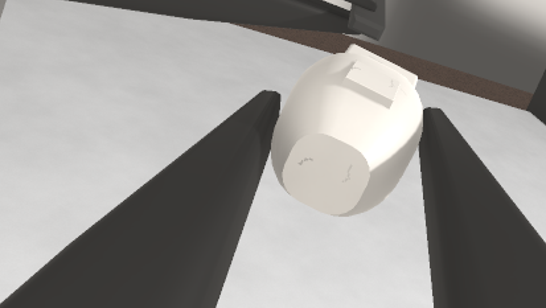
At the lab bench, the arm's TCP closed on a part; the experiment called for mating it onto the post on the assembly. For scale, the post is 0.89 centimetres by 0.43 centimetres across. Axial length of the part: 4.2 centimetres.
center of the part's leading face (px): [374, 81]
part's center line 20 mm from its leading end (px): [355, 118]
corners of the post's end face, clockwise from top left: [356, 20], [379, 30], [376, 37], [352, 27]
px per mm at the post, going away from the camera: 3.6
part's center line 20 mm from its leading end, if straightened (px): [372, 126]
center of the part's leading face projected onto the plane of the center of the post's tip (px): [376, 34]
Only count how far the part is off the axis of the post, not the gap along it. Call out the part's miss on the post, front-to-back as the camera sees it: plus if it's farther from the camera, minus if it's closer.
+1.2 mm
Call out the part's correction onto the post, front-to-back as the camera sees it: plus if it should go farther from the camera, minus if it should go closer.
-1.2 mm
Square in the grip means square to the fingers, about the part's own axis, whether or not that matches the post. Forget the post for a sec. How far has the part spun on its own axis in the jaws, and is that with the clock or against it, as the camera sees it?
18 degrees with the clock
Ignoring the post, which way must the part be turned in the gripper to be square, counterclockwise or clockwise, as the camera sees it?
It must be turned counterclockwise in the gripper.
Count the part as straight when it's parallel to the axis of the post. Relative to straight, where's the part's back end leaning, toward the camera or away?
It's leaning toward the camera.
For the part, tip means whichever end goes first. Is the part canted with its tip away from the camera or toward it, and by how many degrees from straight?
Tip away from the camera, 4°
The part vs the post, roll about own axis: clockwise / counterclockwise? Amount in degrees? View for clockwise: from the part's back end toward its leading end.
0 degrees
